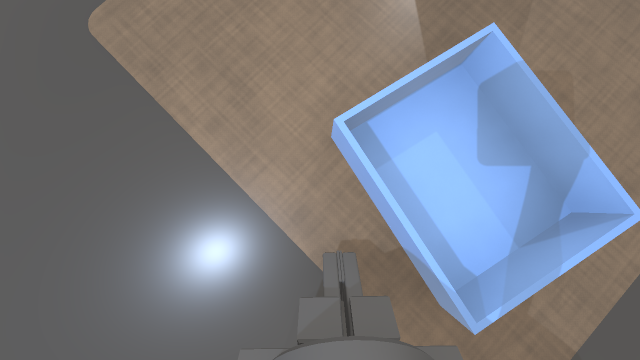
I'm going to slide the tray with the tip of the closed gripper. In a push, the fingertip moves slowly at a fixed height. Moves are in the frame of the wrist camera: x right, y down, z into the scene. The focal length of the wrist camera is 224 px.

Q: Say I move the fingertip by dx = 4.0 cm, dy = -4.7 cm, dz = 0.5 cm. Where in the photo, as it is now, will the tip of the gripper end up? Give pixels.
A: [400, 183]

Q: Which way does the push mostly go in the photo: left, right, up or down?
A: up

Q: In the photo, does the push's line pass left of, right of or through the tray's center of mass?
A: Left of it

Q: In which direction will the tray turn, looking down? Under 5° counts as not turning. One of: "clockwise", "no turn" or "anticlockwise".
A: clockwise

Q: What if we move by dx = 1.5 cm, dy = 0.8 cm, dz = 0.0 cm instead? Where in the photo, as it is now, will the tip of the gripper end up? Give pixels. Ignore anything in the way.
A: [362, 273]
